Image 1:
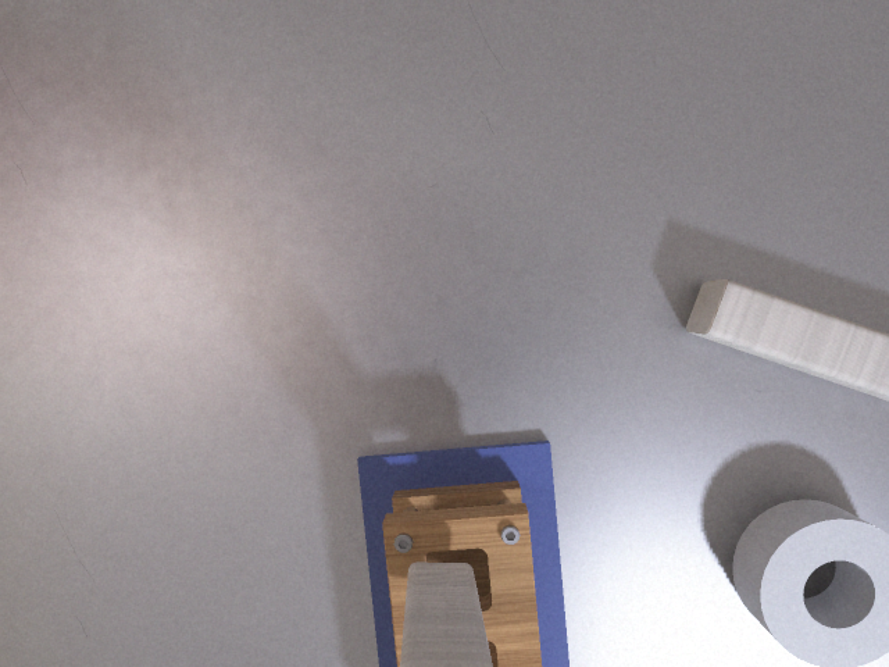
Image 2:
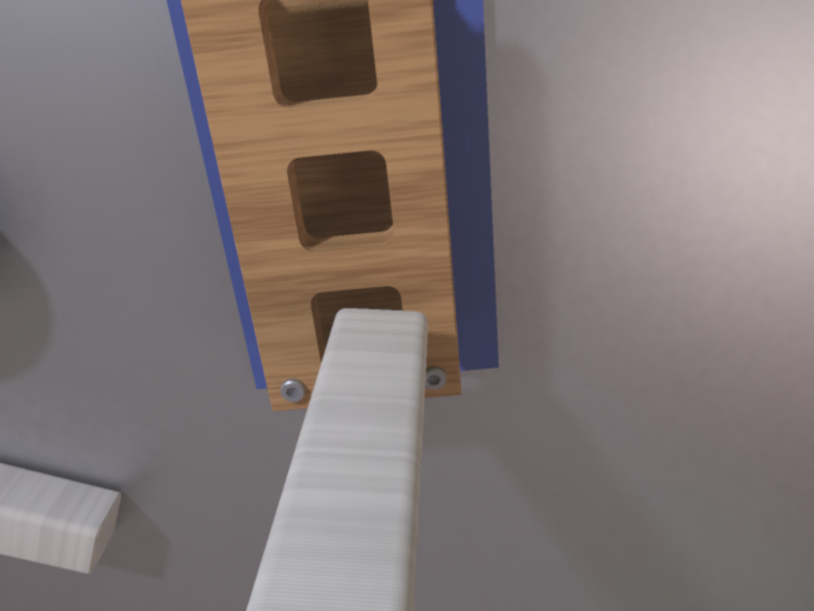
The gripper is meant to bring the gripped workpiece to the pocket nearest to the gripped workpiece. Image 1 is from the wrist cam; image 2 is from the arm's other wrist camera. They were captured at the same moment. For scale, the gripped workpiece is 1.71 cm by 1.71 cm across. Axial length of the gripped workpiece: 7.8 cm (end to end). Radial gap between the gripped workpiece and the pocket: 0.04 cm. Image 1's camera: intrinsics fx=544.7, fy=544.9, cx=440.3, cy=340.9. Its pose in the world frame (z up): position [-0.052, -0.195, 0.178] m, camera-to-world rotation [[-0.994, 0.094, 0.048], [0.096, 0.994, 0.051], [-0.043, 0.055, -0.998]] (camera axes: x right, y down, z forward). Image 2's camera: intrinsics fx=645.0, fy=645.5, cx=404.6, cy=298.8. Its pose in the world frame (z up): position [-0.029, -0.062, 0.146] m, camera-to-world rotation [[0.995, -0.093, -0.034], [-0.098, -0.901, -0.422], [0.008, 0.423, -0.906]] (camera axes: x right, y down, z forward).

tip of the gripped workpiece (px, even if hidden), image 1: (440,594)
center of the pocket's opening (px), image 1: (457,581)
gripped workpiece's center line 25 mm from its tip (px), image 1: (442,646)
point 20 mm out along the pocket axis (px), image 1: (456,622)
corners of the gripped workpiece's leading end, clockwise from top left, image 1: (410,563), (471,564), (469,625), (408,624)
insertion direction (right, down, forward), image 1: [0.04, -0.05, 1.00]
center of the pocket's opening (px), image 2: (359,329)
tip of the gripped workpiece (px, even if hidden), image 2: (381,347)
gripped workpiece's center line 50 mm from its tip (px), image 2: (344,572)
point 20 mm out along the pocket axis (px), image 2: (353,384)
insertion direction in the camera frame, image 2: [-0.01, -0.42, 0.91]
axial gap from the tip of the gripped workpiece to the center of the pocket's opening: 7.2 mm
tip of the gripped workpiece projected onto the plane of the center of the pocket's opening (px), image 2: (382,330)
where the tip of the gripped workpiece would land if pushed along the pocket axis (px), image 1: (441,580)
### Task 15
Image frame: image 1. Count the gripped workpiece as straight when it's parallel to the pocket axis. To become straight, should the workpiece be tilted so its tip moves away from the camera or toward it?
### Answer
It should be tilted so its tip moves toward the camera.
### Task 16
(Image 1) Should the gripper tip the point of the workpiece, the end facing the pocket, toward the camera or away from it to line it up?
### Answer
Toward the camera
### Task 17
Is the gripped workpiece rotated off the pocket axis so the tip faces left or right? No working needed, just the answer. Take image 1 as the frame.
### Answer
left
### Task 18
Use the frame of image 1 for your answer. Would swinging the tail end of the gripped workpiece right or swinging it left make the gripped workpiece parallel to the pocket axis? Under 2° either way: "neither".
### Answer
left
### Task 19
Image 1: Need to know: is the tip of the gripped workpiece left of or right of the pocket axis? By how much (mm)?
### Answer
left, 4.5 mm
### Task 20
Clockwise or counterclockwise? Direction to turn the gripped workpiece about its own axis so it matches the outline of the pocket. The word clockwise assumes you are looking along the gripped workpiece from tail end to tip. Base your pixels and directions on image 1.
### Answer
counterclockwise
